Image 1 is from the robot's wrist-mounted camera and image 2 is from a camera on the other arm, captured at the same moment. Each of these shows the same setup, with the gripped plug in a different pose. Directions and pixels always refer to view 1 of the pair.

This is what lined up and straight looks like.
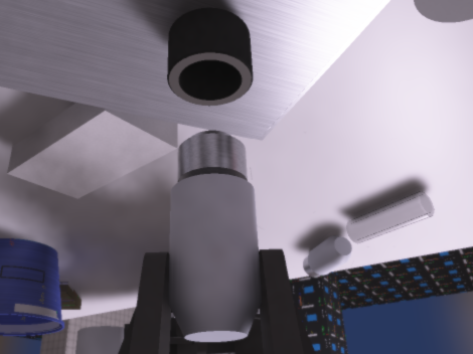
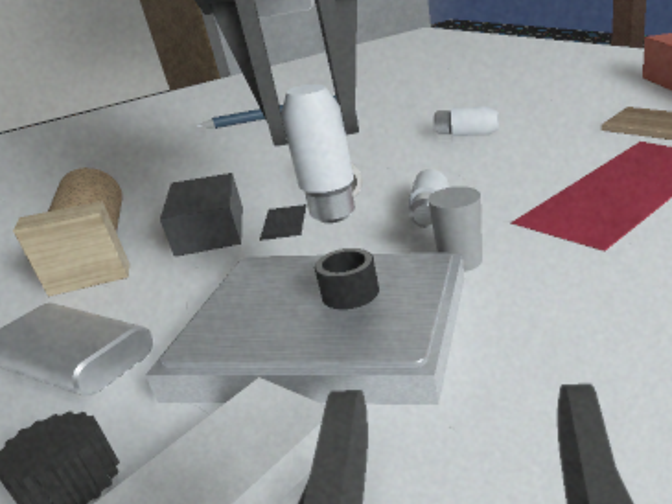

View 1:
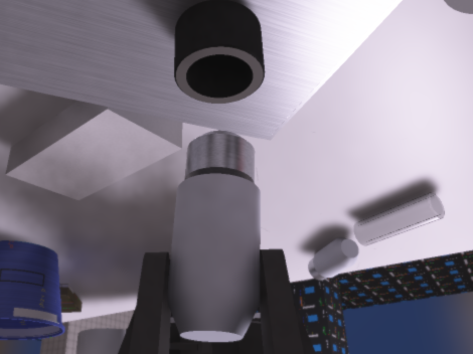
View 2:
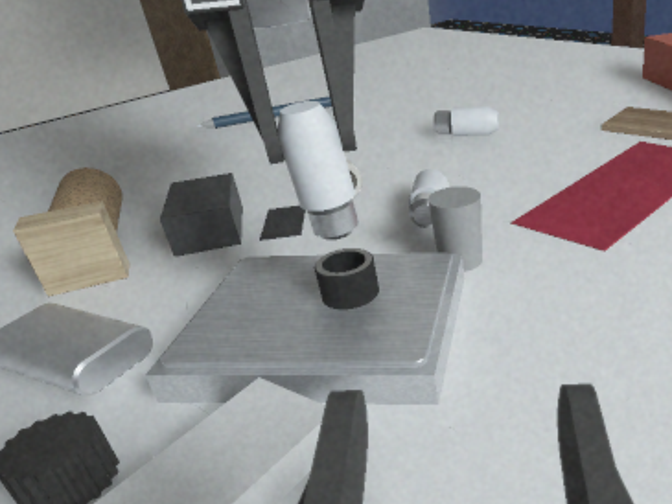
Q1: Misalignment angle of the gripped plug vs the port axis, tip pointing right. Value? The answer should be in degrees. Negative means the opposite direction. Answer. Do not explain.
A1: 4
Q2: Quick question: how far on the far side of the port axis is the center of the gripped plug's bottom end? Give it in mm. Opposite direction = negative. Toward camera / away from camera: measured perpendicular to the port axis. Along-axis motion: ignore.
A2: 6.3
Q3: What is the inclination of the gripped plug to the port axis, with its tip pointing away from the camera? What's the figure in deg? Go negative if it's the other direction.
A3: 0
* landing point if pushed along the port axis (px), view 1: (219,92)

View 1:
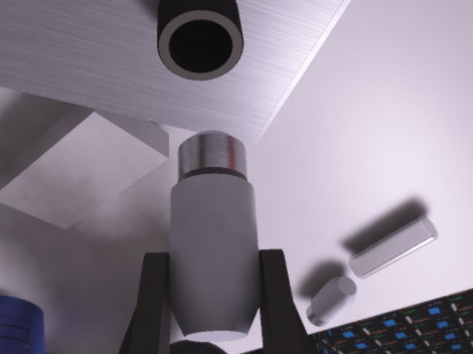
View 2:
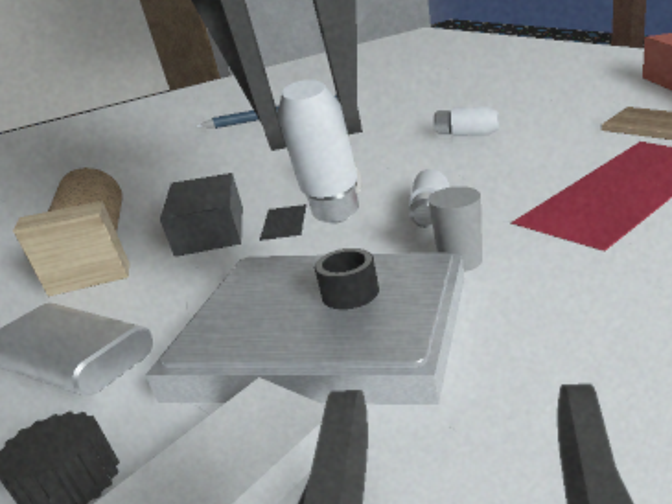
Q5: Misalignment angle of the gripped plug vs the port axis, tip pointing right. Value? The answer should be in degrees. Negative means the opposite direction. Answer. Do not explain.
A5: 3
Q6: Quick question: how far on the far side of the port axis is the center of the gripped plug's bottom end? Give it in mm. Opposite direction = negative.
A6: 10.5
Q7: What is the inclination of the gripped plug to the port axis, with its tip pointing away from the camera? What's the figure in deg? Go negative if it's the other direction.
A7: -11
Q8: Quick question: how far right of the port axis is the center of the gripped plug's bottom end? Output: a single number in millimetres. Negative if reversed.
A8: 0.7
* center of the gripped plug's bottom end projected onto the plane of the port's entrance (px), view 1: (206,78)

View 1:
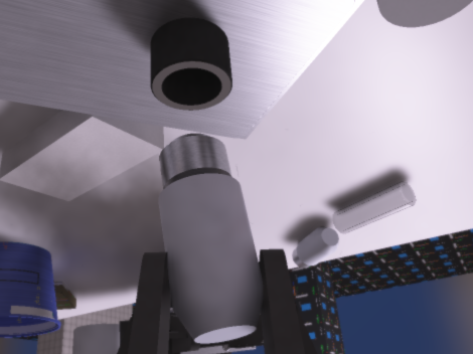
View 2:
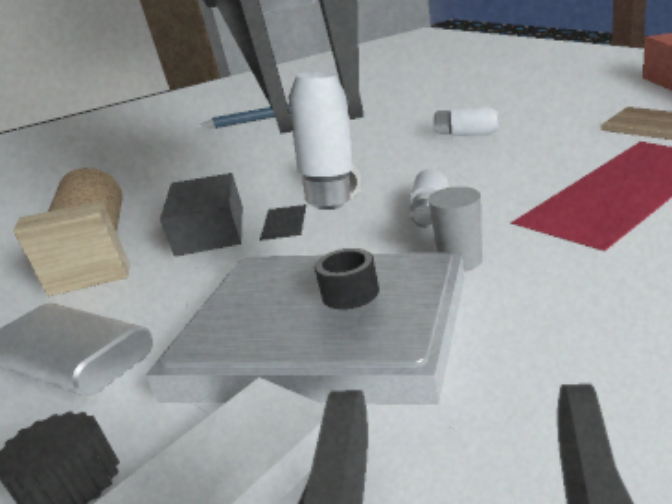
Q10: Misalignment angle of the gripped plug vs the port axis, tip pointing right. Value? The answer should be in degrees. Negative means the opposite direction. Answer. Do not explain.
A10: -6
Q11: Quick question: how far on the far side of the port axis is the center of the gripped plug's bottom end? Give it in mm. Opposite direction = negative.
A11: -5.2
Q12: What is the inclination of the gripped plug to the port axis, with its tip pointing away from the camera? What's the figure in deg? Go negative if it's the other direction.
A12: 3
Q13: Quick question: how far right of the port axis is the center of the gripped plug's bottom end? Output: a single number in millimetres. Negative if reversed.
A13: -1.0
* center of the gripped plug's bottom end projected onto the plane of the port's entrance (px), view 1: (187,75)
